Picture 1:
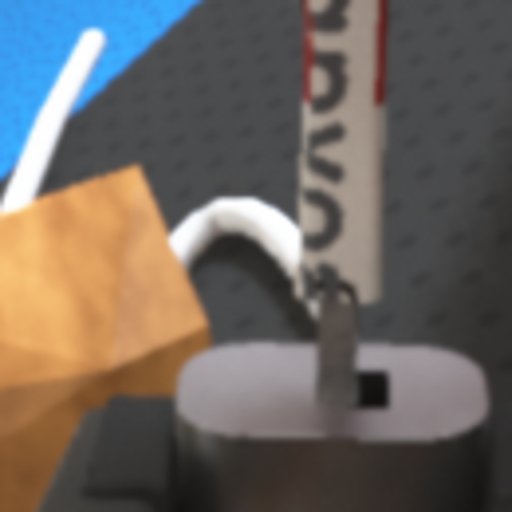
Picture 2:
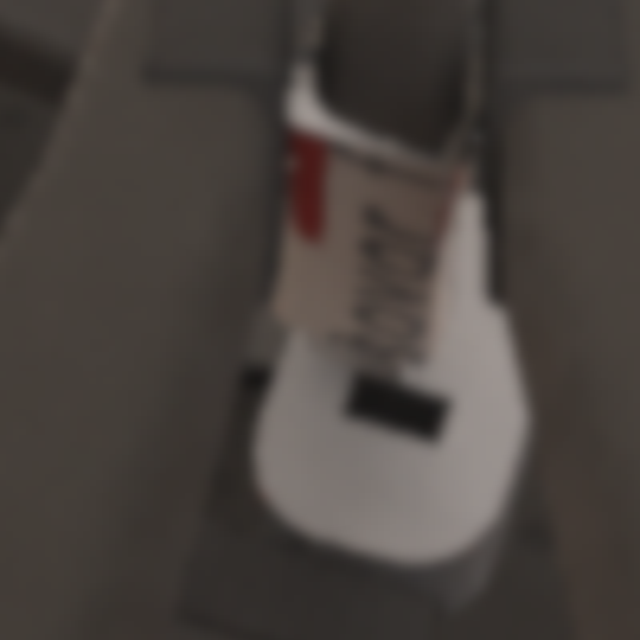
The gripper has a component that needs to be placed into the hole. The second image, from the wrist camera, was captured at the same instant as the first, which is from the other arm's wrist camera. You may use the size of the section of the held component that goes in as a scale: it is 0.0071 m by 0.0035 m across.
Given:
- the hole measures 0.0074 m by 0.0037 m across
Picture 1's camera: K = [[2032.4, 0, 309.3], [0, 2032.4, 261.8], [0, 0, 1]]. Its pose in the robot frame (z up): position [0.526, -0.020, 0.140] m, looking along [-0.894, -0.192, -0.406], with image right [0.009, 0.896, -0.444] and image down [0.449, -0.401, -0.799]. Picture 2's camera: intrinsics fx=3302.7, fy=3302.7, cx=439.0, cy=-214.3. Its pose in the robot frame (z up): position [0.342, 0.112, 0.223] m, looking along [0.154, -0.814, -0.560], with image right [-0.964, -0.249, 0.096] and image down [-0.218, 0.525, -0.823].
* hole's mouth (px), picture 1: (368, 389)
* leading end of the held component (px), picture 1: (336, 388)
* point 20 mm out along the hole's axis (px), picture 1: (373, 178)
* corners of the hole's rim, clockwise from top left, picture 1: (347, 370), (388, 370), (390, 409), (347, 408)
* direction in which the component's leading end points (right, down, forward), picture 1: [-0.02, 0.93, 0.37]
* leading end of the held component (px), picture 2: (361, 347)
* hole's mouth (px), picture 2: (397, 407)
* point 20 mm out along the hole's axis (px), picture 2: (400, 309)
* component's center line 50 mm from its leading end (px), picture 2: (391, 72)
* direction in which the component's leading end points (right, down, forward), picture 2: [-0.05, 0.46, 0.88]
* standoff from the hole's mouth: 1.8 mm
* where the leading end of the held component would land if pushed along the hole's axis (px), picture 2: (361, 355)
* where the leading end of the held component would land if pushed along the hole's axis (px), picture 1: (335, 407)

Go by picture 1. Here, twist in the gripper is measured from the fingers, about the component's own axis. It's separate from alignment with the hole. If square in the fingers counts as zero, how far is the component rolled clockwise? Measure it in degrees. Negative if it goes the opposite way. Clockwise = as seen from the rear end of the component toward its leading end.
17

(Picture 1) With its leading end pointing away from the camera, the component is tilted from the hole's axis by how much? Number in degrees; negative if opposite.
-2

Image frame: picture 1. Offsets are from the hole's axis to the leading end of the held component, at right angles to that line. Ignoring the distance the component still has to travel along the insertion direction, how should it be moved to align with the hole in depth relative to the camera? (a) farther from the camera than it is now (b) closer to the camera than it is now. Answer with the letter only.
a

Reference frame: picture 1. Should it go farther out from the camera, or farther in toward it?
Farther out from the camera, 3.6 mm.

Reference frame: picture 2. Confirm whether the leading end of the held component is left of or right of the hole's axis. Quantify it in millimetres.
left, 2.6 mm

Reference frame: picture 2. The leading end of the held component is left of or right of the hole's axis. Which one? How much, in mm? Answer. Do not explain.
left, 2.6 mm

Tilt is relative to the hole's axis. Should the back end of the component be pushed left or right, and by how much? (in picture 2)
Left, 2°
